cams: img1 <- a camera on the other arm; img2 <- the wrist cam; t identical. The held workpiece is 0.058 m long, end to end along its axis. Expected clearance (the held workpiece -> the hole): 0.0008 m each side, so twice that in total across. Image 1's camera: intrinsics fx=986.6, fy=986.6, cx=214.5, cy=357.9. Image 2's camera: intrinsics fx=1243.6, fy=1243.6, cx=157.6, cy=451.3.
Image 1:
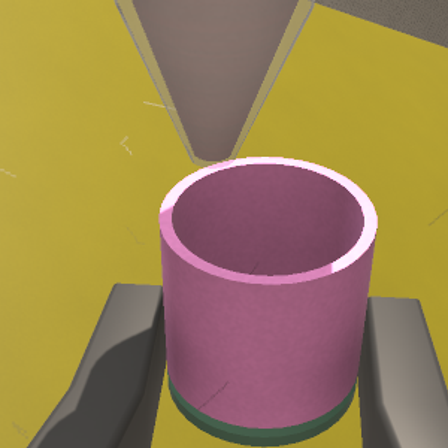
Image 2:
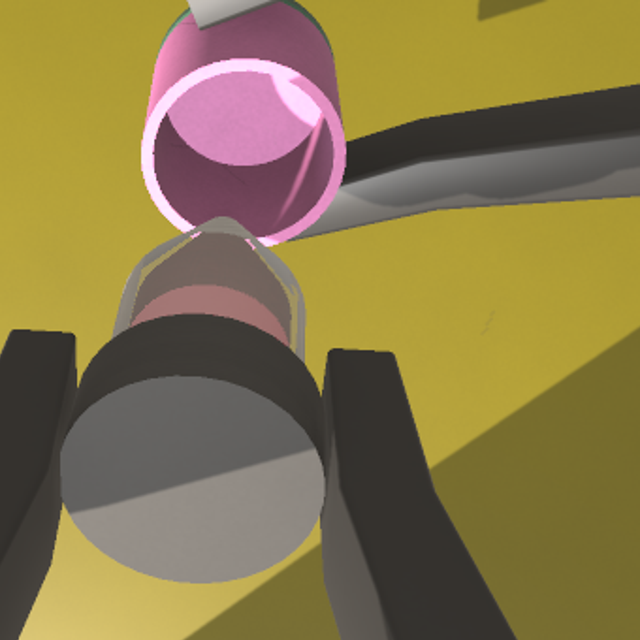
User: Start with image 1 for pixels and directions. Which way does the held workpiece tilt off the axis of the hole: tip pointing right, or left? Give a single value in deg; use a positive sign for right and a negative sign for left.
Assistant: -1.1
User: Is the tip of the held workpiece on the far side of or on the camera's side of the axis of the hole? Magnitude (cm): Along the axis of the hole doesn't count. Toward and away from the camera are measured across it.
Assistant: far side, 0.65 cm
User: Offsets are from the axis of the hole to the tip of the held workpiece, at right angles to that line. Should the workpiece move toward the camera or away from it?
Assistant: toward
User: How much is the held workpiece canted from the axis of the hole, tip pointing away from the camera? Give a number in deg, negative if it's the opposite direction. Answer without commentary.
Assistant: -2.1
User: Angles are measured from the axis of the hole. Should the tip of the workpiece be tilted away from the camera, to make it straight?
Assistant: Yes
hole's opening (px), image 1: [267, 215]
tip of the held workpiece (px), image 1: [212, 157]
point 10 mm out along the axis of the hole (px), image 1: [270, 151]
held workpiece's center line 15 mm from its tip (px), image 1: [213, 53]
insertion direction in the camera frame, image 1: [0.01, 0.73, 0.69]
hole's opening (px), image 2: [242, 158]
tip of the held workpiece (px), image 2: [223, 235]
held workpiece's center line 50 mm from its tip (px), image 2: [195, 442]
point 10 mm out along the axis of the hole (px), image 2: [242, 190]
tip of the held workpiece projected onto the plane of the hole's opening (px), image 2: [223, 219]
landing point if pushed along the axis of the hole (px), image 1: [212, 188]
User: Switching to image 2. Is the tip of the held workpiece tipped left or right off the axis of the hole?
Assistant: right
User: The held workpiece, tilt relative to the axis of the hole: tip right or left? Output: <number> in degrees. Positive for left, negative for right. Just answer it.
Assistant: -2.4
